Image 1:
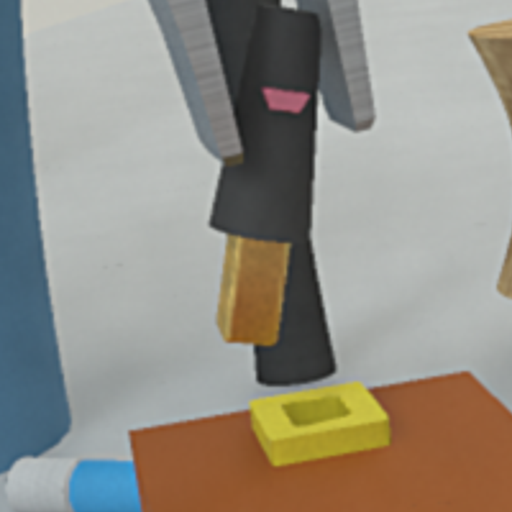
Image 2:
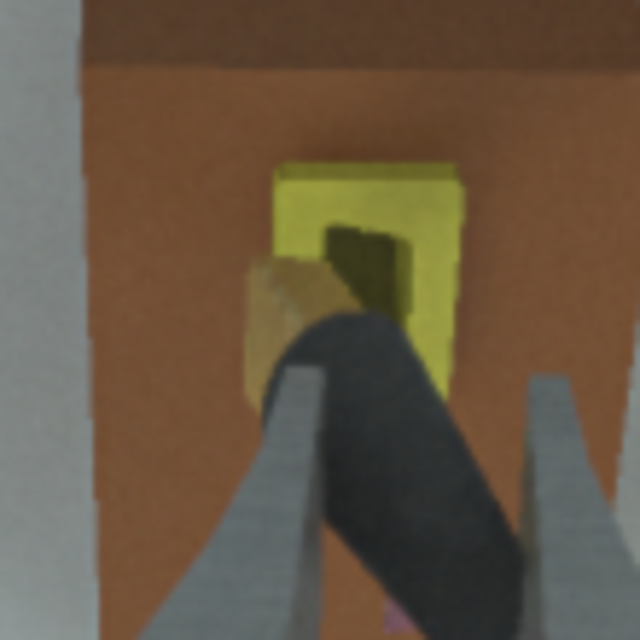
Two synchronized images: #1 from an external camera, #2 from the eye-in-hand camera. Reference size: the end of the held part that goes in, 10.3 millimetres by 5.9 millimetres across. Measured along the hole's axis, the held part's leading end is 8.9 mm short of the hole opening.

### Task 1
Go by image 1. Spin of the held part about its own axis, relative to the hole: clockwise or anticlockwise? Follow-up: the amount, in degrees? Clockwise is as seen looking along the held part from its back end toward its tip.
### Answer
clockwise, 2°
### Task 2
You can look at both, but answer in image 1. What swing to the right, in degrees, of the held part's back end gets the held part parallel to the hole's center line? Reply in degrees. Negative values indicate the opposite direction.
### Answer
-16
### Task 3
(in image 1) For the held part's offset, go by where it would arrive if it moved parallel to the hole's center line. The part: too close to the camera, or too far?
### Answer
Too far
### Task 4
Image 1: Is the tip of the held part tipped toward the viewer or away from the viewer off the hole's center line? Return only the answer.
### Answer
toward
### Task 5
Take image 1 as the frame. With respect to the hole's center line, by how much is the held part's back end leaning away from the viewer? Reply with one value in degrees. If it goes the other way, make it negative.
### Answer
2
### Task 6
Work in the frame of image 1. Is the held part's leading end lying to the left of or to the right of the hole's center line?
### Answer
left
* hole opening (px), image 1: (316, 409)
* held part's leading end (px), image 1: (245, 335)
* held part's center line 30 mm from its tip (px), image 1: (282, 60)
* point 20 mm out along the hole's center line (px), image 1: (291, 231)
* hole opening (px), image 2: (365, 297)
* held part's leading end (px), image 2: (285, 320)
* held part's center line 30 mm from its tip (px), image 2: (447, 554)
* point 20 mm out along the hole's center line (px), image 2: (387, 440)
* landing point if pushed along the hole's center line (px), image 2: (279, 260)
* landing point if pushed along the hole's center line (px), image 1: (257, 413)
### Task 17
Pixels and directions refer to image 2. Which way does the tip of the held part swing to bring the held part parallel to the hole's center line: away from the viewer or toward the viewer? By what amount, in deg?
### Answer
away, 3°
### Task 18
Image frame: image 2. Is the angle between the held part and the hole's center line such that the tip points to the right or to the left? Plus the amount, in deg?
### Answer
left, 15°
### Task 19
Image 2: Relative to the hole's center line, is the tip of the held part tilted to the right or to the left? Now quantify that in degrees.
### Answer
left, 15°
